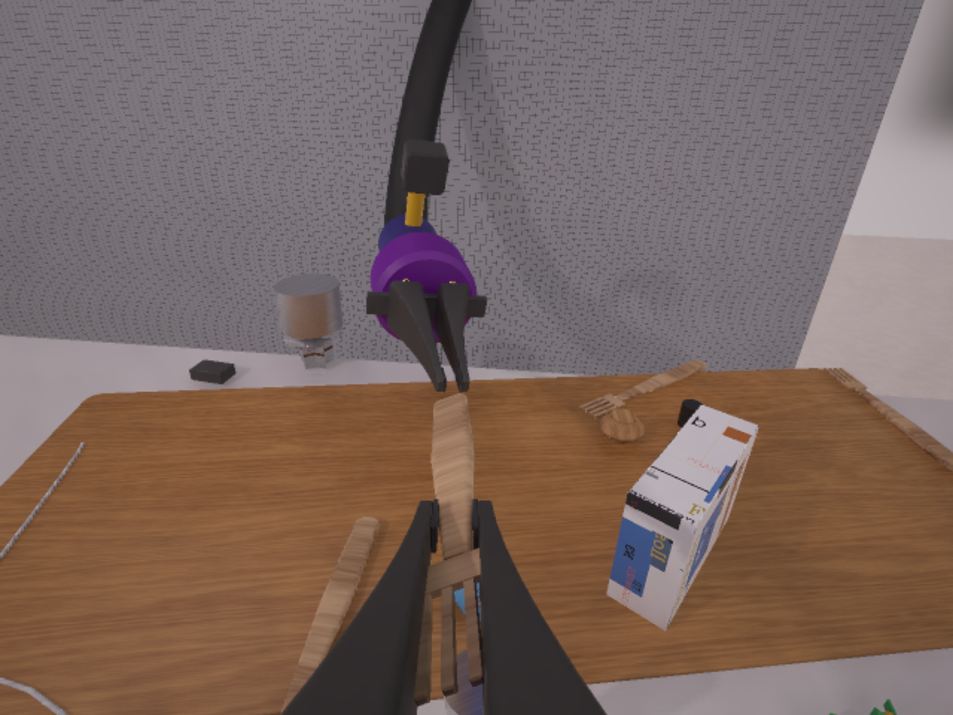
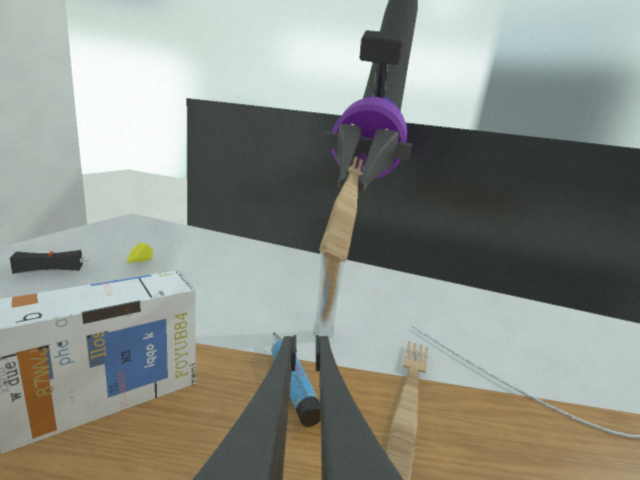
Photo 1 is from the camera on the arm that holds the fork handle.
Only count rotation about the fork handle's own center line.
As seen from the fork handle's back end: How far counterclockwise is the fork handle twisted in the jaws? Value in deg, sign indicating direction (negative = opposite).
+19.9
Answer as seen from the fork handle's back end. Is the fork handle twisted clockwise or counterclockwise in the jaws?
Counterclockwise
